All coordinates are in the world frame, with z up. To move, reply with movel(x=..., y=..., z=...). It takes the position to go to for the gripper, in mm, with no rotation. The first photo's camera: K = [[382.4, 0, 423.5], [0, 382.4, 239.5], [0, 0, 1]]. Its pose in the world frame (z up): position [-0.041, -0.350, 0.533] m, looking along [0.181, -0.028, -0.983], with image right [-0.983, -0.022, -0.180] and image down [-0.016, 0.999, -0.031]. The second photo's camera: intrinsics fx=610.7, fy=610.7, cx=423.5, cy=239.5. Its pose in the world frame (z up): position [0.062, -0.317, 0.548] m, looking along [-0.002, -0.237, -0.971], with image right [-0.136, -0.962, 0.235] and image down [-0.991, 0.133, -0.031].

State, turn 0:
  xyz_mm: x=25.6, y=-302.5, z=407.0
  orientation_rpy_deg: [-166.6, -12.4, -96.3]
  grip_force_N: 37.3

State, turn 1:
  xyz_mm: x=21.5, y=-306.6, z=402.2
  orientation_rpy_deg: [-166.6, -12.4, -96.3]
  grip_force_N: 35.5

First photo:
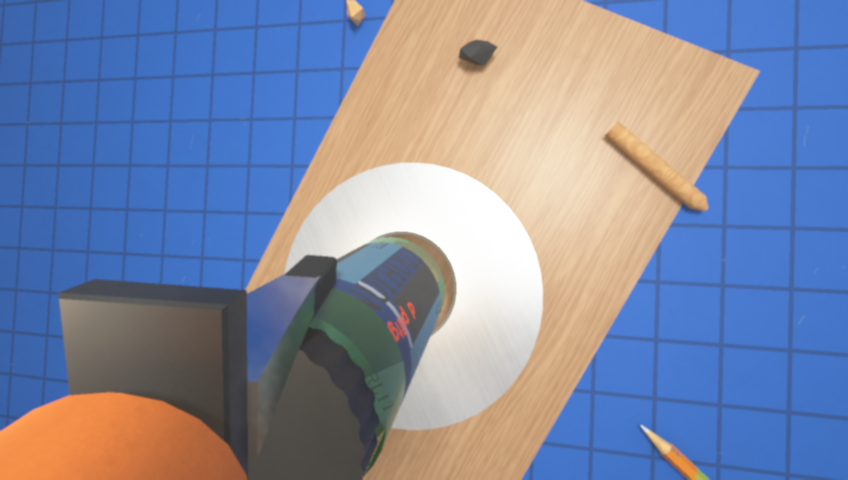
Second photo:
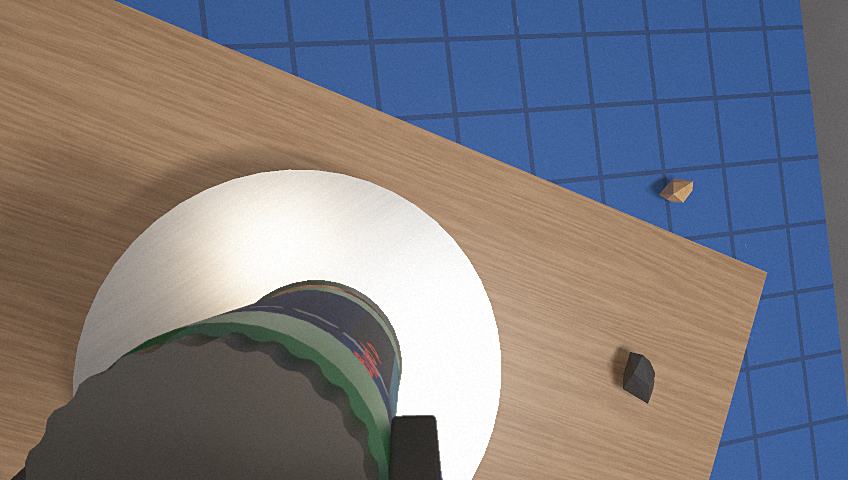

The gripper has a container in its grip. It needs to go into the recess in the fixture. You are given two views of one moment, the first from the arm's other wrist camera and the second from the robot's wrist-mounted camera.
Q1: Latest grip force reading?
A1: 35.5 N
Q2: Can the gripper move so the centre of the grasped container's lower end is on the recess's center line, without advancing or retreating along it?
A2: movel(x=19.9, y=-306.3, z=402.2)
